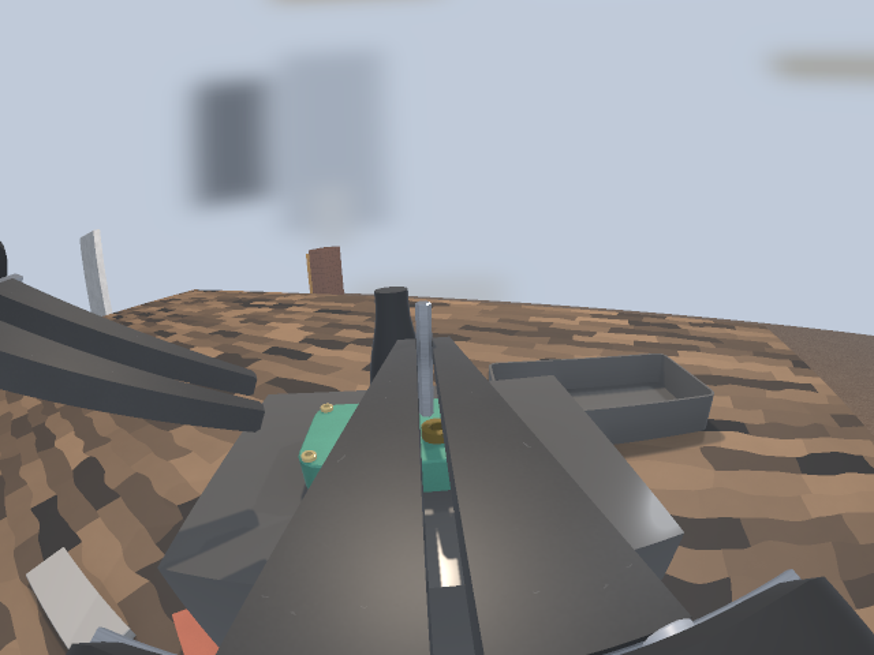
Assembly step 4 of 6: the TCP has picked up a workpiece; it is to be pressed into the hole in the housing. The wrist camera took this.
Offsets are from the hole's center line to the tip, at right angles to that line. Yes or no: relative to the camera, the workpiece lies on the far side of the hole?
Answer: Yes

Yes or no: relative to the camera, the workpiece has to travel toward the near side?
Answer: Yes

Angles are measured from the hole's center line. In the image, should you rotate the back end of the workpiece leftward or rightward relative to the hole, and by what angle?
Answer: Leftward, 1.5°

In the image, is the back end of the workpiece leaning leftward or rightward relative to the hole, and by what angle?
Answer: Rightward, 1.5°

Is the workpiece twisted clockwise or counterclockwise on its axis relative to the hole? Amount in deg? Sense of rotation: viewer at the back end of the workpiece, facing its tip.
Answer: Hard to tell from this view: somewhere between 21.0° clockwise and 21.0° counterclockwise. I'd look again from closer, or from another side.

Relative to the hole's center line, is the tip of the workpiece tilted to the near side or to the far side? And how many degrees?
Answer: far side, 2.3°

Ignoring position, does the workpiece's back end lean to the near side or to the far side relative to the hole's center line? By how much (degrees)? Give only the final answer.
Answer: near side, 2.3°

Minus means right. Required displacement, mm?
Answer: -4 mm

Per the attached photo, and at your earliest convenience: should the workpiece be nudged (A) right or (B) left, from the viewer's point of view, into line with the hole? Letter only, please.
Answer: A
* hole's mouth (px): (437, 426)
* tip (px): (426, 414)
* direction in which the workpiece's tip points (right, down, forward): [0.02, 0.95, 0.32]

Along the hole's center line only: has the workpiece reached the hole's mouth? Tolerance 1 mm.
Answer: no
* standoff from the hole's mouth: 4 mm
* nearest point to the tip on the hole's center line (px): (436, 417)
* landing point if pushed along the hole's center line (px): (427, 422)
